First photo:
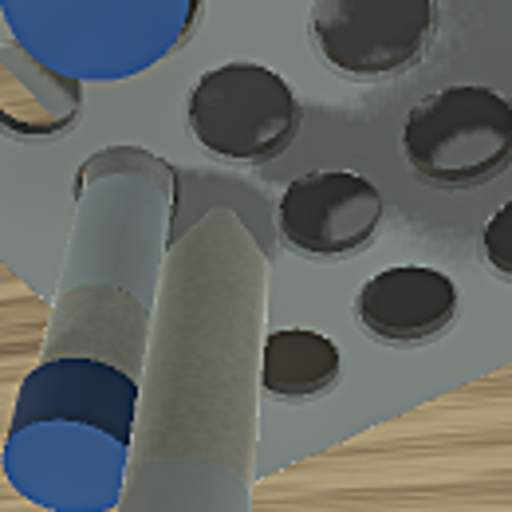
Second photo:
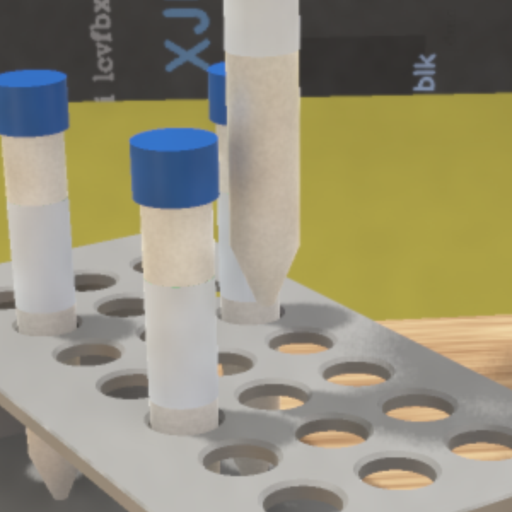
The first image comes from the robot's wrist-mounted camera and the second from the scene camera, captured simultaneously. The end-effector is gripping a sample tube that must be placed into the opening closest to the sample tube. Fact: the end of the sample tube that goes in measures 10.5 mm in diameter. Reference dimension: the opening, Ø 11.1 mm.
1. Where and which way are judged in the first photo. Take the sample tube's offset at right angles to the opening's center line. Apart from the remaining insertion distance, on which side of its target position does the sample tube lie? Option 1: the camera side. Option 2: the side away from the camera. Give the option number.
2

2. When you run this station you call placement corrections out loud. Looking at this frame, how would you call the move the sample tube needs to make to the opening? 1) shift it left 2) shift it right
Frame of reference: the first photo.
2

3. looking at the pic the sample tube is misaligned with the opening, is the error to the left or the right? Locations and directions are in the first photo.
to the left

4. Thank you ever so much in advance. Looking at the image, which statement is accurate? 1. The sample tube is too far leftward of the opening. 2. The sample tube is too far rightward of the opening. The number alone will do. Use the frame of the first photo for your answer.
1
